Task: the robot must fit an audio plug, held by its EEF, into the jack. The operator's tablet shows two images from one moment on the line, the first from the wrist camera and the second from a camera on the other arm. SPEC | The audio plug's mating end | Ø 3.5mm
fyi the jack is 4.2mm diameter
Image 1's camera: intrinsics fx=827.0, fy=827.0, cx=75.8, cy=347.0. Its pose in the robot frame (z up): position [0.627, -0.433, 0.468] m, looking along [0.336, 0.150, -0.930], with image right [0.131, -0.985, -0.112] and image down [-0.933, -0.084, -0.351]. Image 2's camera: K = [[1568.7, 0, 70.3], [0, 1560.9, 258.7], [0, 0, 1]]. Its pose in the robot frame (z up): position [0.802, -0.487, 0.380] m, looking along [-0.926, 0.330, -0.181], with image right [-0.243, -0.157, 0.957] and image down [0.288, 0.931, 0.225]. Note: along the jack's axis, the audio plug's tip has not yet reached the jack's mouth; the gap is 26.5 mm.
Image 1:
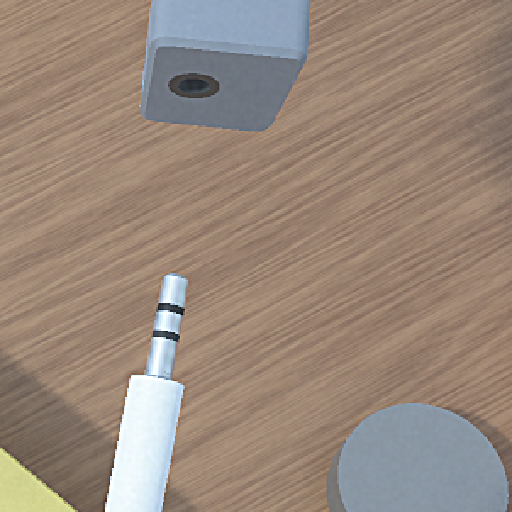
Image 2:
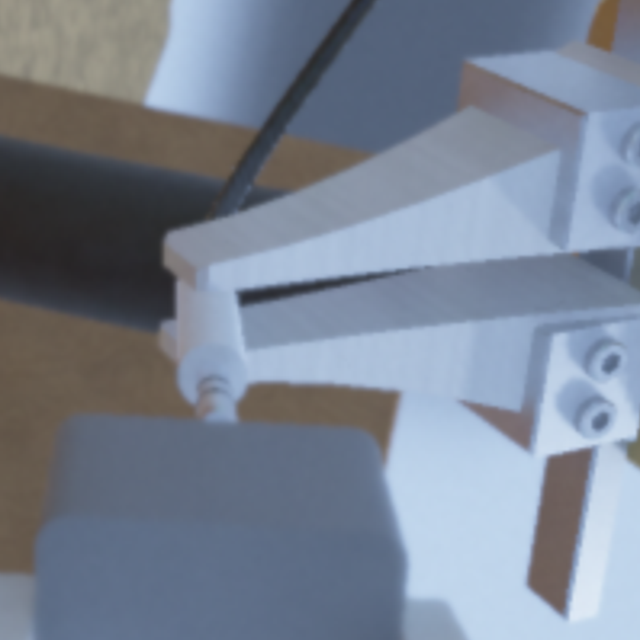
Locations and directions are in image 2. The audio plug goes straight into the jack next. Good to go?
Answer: No. Swing the audio plug's rear end 5 degrees to the near side, pivoting on its leading end. Then push it straight in.
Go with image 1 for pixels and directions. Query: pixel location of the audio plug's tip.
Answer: (176, 276)
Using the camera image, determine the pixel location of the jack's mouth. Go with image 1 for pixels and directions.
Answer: (193, 86)
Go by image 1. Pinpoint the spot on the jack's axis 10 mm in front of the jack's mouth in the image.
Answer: (187, 156)
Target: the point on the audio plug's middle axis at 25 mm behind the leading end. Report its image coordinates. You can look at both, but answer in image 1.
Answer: (141, 467)
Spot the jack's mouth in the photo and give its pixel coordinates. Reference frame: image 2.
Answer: (225, 576)
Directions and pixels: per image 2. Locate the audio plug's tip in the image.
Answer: (216, 424)
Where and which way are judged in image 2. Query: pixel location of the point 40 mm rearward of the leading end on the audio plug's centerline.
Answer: (206, 306)
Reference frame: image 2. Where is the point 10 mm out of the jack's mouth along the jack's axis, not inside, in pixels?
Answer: (221, 512)
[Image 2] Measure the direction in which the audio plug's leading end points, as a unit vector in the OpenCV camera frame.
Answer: [-0.06, 0.24, -0.97]
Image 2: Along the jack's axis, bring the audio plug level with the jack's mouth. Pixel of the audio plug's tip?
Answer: (225, 576)
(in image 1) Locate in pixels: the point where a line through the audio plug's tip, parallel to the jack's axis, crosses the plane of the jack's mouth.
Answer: (194, 86)
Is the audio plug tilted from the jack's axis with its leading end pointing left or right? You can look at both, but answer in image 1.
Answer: right
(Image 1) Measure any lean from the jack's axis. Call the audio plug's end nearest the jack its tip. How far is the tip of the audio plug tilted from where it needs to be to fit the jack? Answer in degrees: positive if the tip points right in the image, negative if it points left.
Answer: +5°
